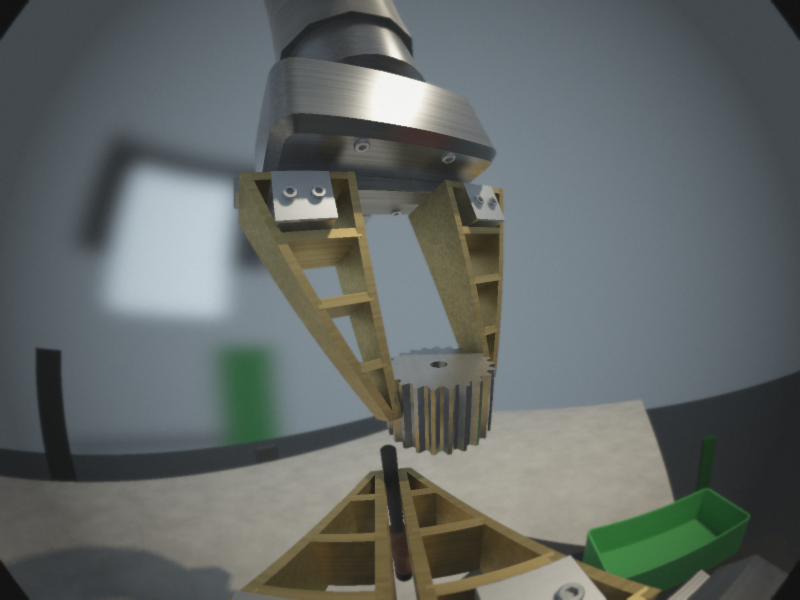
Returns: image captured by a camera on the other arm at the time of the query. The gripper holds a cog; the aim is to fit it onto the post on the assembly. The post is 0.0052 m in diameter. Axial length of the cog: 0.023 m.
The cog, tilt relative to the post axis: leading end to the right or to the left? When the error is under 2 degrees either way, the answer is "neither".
neither

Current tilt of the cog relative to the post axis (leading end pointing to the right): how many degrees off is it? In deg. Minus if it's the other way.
-1
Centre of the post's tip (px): x=388, y=448
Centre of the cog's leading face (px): x=439, y=423
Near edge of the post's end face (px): x=387, y=451
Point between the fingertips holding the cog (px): x=441, y=397
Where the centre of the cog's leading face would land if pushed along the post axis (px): x=439, y=424

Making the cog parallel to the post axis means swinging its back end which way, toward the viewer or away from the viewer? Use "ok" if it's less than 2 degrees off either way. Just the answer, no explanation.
ok
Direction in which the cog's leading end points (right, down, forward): [0.06, 0.99, 0.16]
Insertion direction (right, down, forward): [0.07, 0.98, 0.17]
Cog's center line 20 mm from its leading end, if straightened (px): x=438, y=372
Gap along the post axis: 0.4 mm

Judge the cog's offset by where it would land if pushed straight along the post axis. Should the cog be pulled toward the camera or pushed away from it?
pulled

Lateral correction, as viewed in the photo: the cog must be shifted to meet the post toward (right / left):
Left

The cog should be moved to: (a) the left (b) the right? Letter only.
a
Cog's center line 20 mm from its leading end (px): x=439, y=371
